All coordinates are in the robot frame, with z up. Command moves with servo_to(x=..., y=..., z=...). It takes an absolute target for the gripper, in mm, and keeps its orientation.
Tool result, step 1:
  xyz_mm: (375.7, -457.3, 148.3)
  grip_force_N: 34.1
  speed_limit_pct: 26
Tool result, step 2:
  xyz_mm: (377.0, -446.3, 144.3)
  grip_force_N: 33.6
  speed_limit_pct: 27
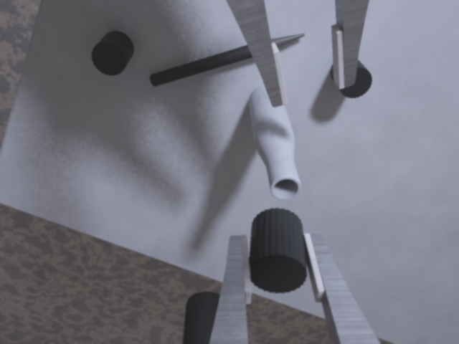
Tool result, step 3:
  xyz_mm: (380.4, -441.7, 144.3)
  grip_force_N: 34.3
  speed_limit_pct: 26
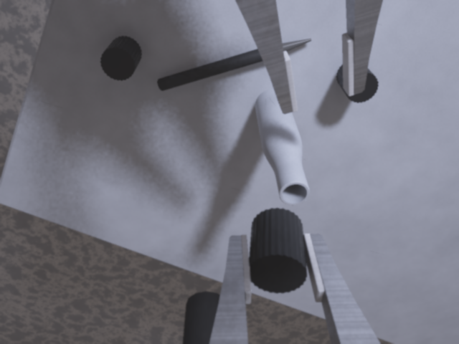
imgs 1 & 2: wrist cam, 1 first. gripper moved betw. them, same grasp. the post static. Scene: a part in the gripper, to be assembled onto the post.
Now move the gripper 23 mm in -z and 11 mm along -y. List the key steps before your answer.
Now at (380.4, -441.7, 144.3)
Move by (0.0, -11.0, -23.0)
x: 380.4 + 0.0 = 380.4
y: -441.7 - 11.0 = -452.7
z: 144.3 - 23.0 = 121.3
So: servo_to(x=380.4, y=-452.7, z=121.3)
